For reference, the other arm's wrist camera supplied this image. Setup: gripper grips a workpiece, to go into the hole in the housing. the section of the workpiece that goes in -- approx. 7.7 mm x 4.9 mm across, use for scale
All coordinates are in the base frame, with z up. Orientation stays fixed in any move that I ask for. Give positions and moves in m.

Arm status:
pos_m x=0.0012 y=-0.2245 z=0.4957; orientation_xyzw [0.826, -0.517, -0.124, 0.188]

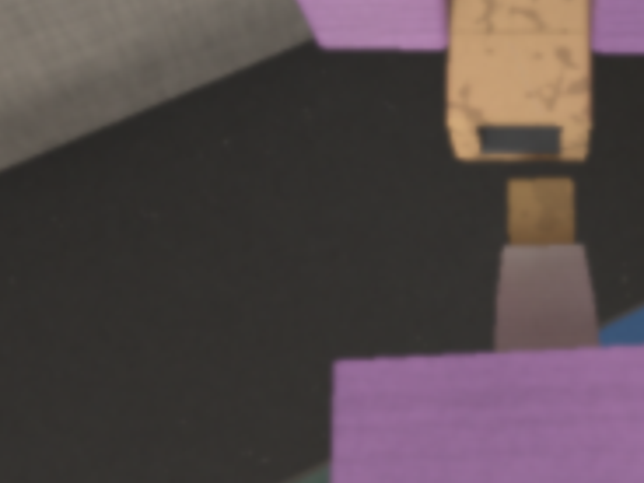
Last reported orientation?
[0.826, -0.517, -0.124, 0.188]
